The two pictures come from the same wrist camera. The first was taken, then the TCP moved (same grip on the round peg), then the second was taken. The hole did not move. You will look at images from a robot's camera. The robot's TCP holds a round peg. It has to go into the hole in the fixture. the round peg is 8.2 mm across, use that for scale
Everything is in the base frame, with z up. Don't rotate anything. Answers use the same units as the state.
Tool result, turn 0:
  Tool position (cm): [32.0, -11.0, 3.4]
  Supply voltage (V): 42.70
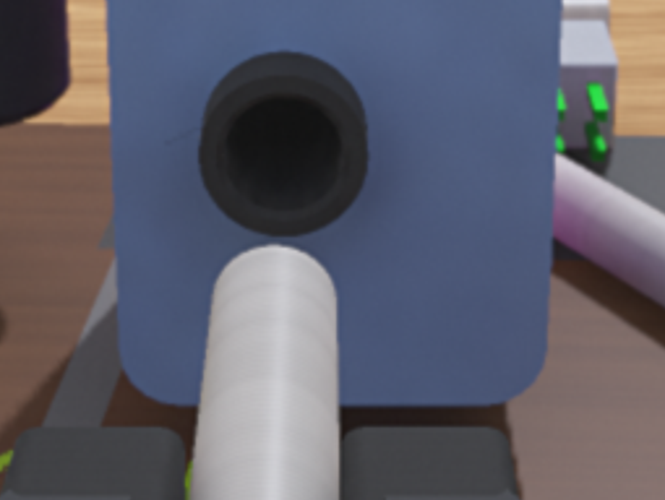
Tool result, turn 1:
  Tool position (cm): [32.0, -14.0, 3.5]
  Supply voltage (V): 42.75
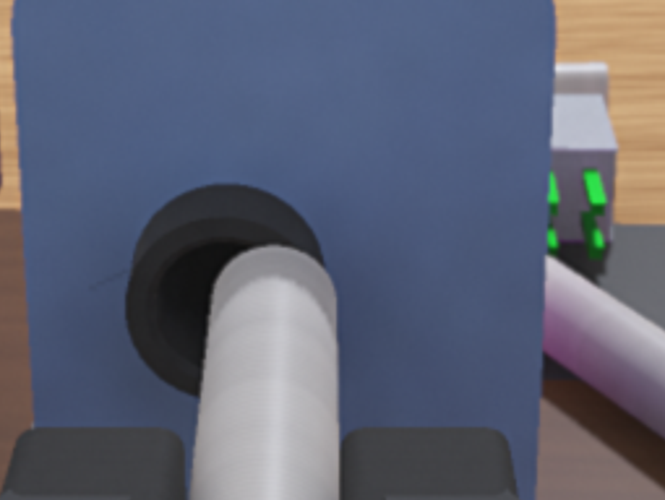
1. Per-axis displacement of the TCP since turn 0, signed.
[0.0, -3.0, 0.1]
